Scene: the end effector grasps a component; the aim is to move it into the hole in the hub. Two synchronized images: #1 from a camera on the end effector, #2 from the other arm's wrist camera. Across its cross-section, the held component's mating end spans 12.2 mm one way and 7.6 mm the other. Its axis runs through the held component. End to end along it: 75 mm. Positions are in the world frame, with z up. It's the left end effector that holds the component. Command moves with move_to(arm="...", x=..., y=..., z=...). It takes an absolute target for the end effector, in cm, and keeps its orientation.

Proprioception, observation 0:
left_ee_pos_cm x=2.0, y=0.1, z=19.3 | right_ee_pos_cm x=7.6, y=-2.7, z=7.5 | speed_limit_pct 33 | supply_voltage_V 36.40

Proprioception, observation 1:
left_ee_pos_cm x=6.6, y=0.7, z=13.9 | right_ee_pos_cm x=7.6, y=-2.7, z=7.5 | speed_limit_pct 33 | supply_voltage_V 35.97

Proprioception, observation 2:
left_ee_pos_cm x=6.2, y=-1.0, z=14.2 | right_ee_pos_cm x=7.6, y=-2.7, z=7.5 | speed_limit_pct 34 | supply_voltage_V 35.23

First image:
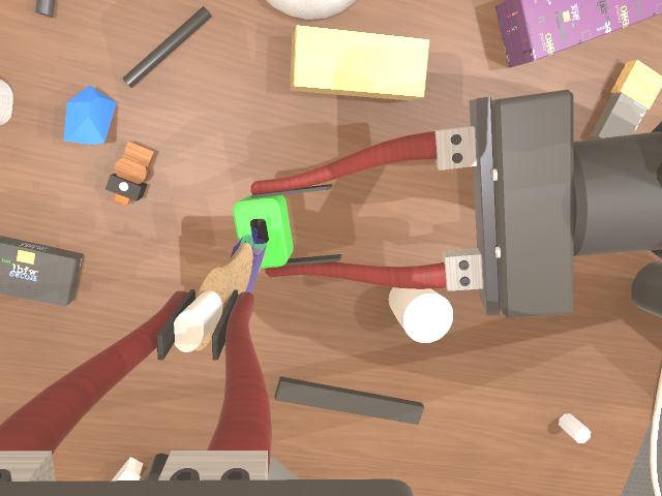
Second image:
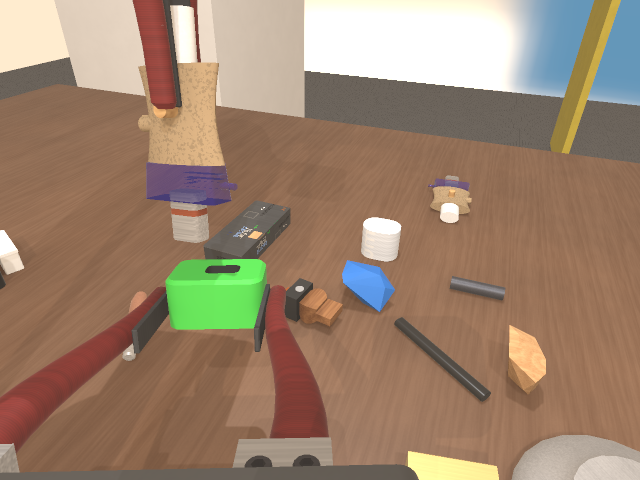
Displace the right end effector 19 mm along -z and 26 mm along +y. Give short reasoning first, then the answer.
Now at x=7.6, y=-2.7, z=7.5
Move by x=0.0, y=2.6, z=-1.9
x: 7.6 + 0.0 = 7.6
y: -2.7 + 2.6 = -0.1
z: 7.5 - 1.9 = 5.6
So: move_to(arm="right", x=7.6, y=-0.1, z=5.6)
